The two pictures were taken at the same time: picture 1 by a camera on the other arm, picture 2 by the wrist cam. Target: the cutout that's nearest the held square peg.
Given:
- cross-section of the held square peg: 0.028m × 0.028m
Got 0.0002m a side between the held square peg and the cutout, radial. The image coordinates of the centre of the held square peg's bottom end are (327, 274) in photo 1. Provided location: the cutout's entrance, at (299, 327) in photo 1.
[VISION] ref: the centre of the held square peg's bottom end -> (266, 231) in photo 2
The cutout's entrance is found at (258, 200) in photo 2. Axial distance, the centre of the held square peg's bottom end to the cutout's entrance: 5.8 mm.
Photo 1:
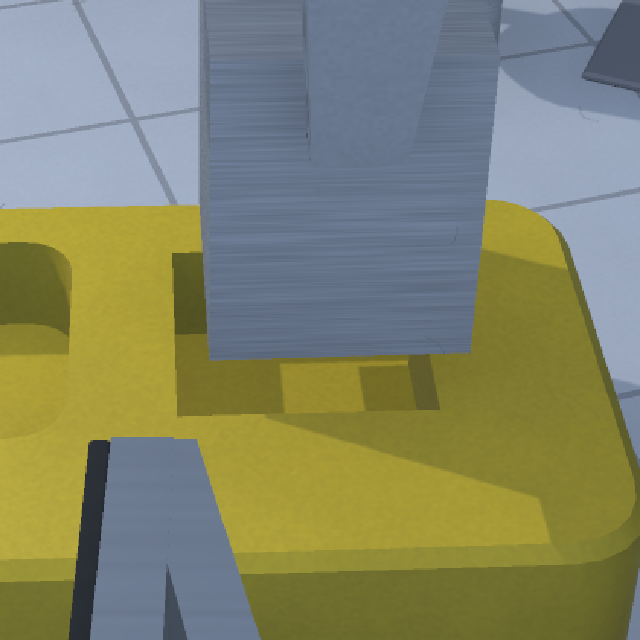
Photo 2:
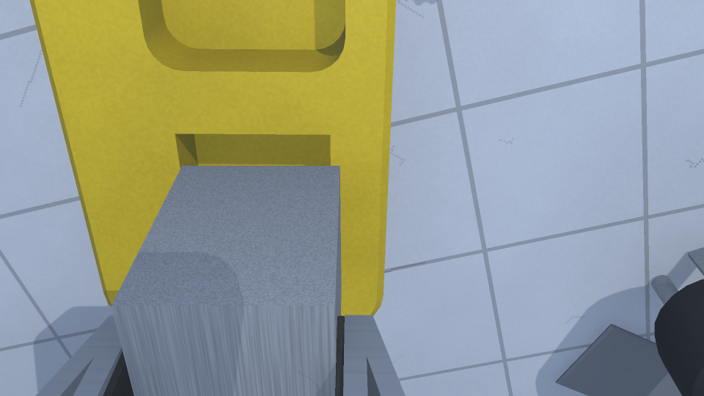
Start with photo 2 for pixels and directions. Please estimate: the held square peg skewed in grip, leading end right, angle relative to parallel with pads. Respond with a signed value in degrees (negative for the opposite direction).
0
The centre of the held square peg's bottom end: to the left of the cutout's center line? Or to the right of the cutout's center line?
right
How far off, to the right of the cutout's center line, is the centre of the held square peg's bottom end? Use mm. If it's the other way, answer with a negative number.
3
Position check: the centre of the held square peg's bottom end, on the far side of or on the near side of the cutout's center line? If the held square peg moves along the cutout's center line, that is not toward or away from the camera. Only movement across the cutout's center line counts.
far side
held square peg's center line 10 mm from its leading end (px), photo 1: (331, 202)
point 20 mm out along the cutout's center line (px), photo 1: (304, 184)
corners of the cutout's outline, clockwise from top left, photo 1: (172, 252), (407, 247), (440, 409), (177, 416)
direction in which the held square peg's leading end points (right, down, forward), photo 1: [-0.01, 0.84, 0.54]
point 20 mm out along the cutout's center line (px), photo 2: (242, 262)
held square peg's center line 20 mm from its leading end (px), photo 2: (251, 300)
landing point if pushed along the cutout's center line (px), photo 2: (270, 214)
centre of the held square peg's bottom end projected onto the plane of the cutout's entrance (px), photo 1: (325, 314)
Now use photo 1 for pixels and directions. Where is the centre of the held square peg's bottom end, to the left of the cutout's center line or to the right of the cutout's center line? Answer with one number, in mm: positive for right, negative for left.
3
